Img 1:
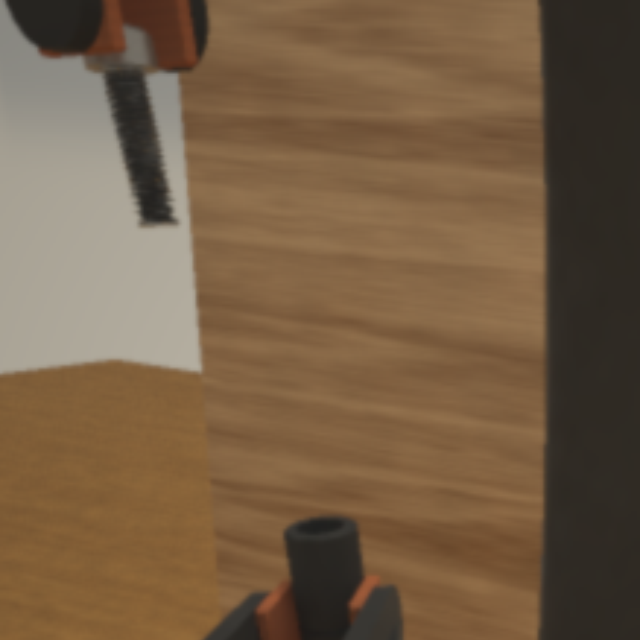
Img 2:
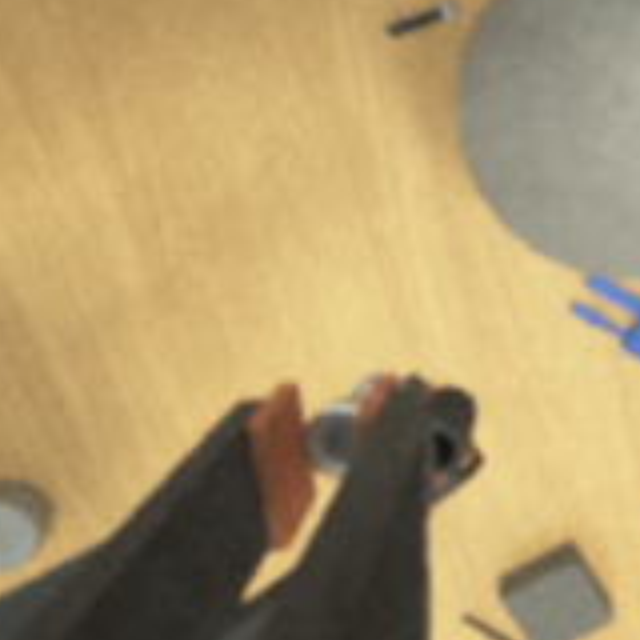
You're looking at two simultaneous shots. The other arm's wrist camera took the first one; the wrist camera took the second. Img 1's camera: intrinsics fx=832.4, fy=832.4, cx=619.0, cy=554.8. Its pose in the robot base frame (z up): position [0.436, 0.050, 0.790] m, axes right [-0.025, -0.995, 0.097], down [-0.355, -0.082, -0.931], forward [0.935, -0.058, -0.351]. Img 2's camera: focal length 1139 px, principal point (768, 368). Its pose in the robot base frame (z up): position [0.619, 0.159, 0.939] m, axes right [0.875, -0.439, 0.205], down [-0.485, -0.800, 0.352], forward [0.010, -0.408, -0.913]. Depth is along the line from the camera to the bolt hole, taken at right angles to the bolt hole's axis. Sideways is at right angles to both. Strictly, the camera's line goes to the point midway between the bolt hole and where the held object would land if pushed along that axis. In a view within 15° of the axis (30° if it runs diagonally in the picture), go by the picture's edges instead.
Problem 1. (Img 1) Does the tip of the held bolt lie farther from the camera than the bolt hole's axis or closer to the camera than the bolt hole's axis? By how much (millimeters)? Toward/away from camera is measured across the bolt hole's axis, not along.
19.4 mm farther

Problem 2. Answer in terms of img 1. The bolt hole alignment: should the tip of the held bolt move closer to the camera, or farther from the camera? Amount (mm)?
19.4 mm closer

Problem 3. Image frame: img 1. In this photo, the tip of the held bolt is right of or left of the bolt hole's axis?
Left

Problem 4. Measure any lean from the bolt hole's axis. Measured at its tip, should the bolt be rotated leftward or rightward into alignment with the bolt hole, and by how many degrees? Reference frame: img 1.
Leftward, 2°

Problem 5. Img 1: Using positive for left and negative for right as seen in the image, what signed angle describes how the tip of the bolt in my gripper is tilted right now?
-2°
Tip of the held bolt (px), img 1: (159, 226)
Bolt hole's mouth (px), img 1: (320, 526)
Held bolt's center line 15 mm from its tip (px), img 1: (133, 114)
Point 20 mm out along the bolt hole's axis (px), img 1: (301, 399)
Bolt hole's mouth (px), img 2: (435, 450)
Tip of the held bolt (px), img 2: (382, 390)
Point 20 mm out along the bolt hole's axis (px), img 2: (419, 492)
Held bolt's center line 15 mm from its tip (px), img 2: (360, 420)
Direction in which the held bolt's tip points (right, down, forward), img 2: [-0.14, -0.23, 0.96]
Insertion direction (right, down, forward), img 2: [-0.15, -0.27, 0.95]
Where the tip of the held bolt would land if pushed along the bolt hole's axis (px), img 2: (426, 317)
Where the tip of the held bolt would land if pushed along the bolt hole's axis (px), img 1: (213, 504)

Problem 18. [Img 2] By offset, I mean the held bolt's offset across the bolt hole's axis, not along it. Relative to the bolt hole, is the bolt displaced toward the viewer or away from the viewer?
Toward the viewer

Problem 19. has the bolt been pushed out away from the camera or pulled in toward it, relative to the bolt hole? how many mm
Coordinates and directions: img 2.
pulled in toward the camera, 22.1 mm
